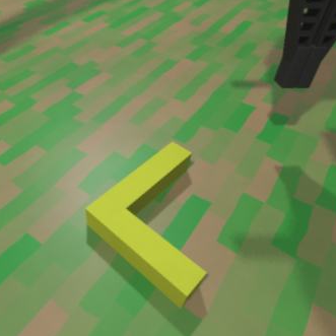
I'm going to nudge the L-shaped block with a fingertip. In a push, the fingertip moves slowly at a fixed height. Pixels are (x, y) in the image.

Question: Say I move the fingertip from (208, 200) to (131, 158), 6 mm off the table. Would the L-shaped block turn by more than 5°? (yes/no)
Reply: yes
